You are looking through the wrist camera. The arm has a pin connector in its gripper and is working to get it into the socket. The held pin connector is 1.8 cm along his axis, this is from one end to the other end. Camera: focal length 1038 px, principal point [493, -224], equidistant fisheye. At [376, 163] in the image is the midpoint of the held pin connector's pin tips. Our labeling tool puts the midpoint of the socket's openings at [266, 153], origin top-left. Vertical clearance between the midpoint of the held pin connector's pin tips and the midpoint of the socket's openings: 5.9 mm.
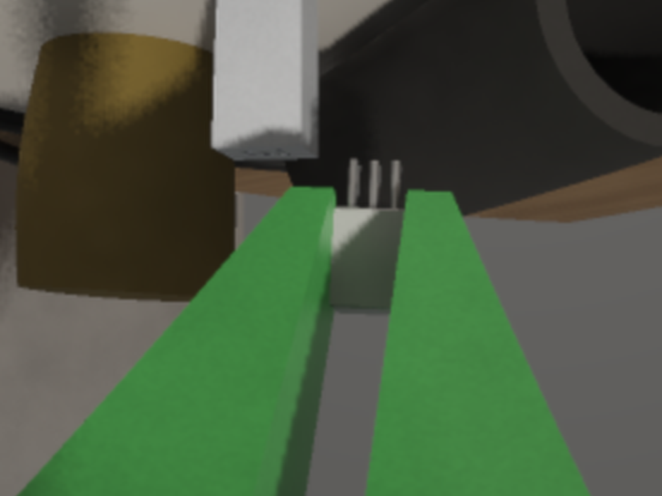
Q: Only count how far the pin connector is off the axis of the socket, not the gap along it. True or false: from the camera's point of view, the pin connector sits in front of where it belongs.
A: True
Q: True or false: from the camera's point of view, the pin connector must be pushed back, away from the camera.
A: True
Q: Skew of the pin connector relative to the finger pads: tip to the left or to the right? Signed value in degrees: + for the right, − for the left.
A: 0
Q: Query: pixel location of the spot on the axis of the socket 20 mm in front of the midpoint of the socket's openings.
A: [267, 288]
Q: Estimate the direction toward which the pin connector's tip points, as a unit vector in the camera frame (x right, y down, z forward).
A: [0.00, -0.81, 0.59]
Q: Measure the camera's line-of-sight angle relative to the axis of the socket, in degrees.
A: 80
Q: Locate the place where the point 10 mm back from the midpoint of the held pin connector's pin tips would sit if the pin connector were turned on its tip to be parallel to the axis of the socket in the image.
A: [378, 244]
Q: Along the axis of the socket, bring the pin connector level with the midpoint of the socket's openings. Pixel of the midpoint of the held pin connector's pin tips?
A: [374, 116]
